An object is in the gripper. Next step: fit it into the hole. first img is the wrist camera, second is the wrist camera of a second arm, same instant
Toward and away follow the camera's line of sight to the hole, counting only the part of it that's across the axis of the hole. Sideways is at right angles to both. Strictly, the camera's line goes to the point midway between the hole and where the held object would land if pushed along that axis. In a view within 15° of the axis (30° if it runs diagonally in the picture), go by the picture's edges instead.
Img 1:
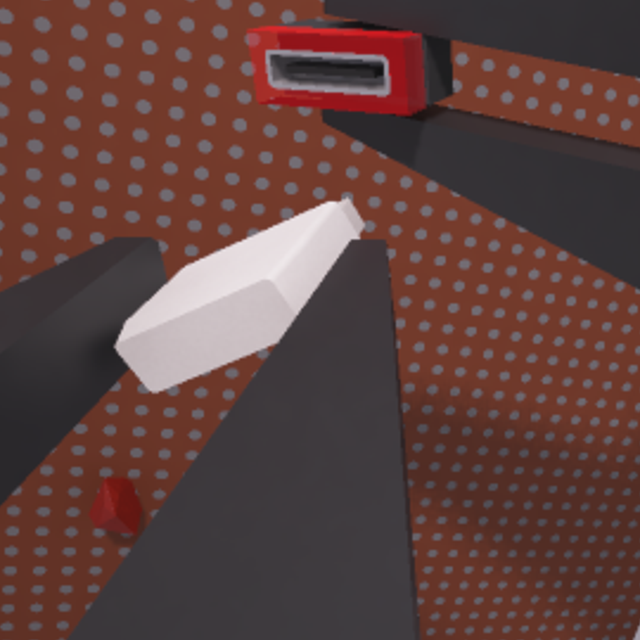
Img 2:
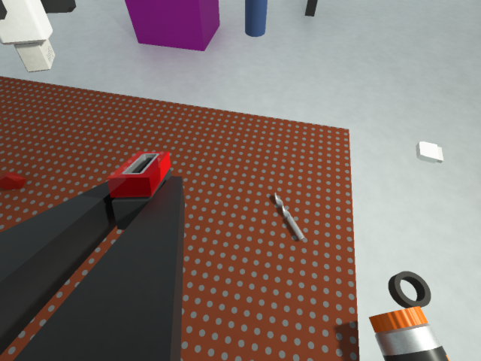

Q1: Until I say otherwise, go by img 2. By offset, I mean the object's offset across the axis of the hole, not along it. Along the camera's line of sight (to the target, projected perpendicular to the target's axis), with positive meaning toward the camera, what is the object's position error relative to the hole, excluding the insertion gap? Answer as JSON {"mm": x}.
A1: {"mm": 4.8}
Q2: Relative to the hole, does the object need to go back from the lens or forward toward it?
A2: Back from the lens, 4.8 mm.
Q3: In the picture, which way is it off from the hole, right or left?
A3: left
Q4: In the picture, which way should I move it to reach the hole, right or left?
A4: right
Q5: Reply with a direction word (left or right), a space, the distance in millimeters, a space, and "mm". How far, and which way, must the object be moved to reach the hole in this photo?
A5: right 25.4 mm
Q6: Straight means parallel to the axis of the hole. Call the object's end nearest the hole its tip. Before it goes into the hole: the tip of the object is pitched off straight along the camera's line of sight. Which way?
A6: Away from the lens
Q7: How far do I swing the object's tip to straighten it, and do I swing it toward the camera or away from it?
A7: 12°, toward the camera
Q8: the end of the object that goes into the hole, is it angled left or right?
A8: right
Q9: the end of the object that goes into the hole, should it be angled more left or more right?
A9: left
